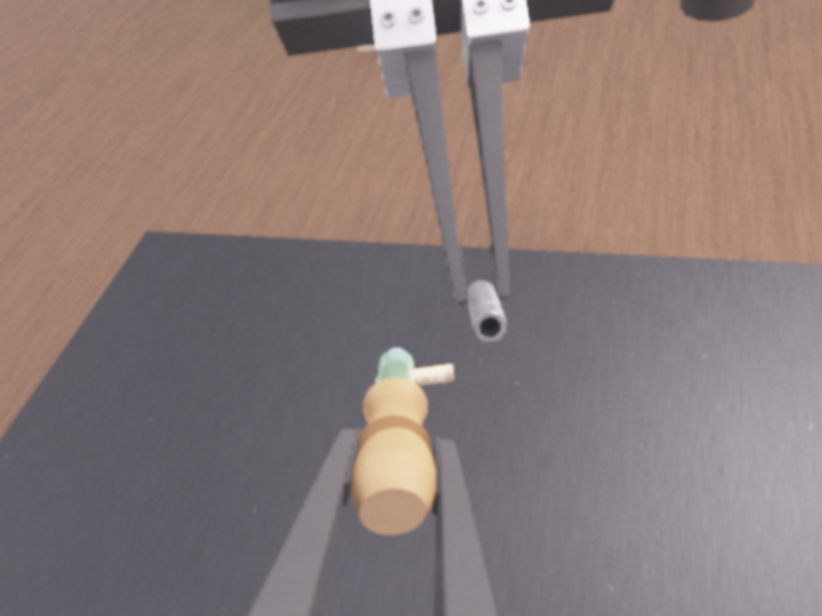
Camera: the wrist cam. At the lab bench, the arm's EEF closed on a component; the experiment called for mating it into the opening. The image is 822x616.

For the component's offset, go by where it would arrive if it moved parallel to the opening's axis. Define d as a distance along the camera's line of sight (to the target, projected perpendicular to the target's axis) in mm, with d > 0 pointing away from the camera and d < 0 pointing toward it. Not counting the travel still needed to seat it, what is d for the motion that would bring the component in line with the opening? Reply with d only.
-6.0

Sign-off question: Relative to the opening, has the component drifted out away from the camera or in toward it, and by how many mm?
Out away from the camera, 6.0 mm

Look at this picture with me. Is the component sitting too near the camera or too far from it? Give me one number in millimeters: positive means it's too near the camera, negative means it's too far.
-6.0 mm

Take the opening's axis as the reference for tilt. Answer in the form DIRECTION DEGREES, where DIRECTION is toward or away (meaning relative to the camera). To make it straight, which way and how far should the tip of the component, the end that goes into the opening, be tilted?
toward 2

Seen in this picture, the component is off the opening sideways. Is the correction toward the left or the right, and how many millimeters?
Toward the right, 24.1 mm

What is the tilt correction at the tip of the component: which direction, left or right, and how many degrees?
Right, 2°
